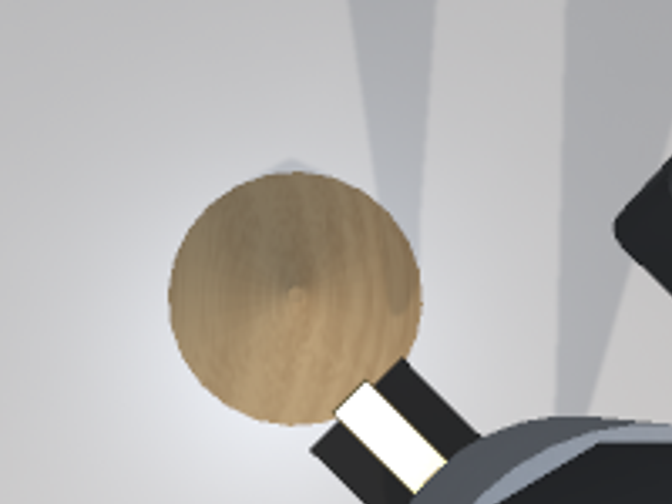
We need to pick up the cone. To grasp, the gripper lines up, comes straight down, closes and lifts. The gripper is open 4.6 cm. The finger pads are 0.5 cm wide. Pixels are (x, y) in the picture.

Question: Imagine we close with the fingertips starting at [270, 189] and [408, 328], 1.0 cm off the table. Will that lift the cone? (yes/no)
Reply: no
